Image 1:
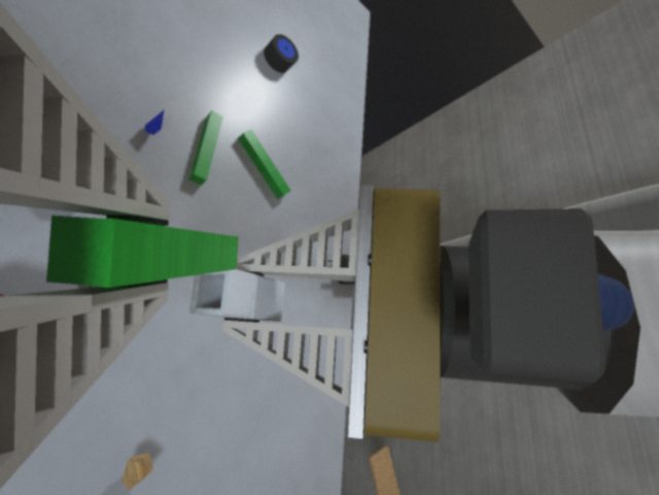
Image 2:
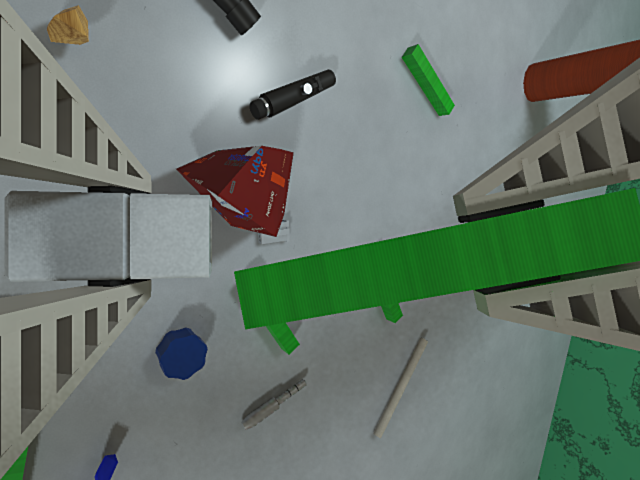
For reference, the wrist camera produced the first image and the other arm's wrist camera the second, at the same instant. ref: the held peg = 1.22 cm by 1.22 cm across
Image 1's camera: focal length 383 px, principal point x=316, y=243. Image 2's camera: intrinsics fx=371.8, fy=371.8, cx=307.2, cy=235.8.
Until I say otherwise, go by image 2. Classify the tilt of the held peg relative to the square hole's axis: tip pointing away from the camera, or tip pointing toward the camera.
away
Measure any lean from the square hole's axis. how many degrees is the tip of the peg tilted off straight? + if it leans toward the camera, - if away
-24.8°
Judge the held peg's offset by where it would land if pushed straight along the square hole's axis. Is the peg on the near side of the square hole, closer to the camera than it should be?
Yes
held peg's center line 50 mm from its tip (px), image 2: x=485, y=250
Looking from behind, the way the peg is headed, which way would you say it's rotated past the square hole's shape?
Clockwise.
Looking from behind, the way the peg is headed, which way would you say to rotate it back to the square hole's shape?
Counterclockwise.
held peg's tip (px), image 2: x=249, y=296
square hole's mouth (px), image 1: x=209, y=290
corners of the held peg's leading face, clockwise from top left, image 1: x=207, y=234, x=238, y=236, x=236, y=269, x=204, y=267
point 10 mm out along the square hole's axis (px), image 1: x=190, y=287
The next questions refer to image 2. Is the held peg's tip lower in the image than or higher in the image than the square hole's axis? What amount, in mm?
lower, 14.3 mm
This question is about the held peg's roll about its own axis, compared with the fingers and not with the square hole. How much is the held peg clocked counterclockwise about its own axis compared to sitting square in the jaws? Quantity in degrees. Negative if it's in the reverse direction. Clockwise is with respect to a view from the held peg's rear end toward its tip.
-3.4
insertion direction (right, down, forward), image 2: [-0.98, 0.00, -0.22]
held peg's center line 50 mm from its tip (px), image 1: x=150, y=251
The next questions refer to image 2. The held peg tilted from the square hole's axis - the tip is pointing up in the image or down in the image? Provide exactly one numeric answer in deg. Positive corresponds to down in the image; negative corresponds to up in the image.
10.4
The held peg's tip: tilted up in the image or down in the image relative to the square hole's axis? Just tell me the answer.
down
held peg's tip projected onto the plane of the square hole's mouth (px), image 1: x=237, y=256
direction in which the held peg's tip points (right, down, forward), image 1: [0.10, 0.02, 0.99]
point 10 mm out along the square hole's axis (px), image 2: x=250, y=236
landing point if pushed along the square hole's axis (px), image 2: x=208, y=297
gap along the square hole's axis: 8.9 mm
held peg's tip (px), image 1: x=221, y=251
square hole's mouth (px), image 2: x=210, y=236
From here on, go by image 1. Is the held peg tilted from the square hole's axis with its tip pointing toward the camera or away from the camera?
away
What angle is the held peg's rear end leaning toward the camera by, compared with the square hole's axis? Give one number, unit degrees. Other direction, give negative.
25.7
